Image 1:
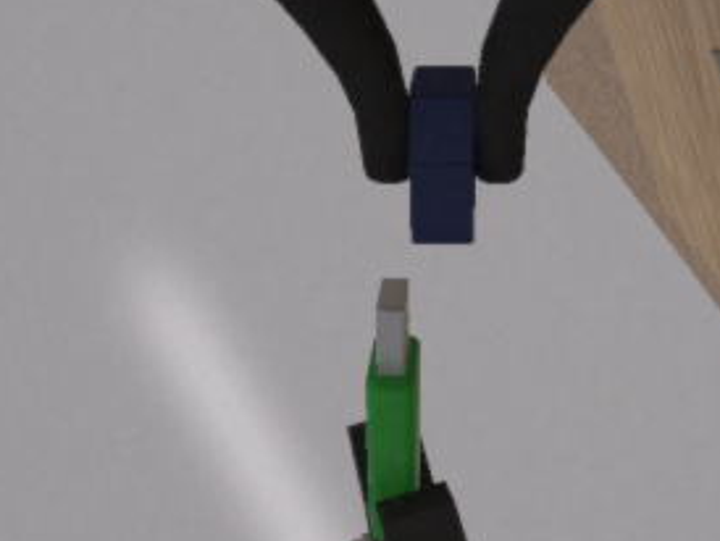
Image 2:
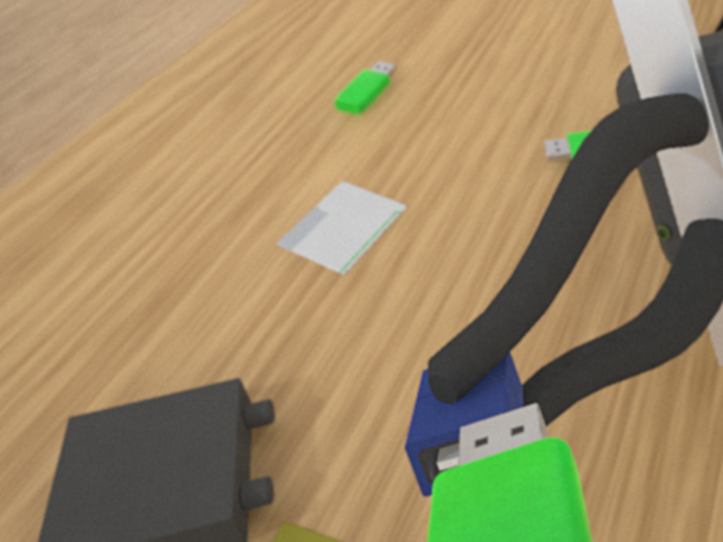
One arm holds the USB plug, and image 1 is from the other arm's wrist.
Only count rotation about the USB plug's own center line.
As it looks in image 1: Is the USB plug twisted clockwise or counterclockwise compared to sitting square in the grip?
Clockwise
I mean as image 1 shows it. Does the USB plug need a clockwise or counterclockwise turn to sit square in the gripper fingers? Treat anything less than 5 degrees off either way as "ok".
Counterclockwise
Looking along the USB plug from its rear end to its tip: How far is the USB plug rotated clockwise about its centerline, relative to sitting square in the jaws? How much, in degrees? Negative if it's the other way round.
-18
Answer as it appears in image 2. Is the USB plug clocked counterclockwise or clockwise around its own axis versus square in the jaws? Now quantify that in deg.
Counterclockwise, 18 degrees
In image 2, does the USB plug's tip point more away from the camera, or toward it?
Away
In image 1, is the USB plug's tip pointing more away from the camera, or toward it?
Toward
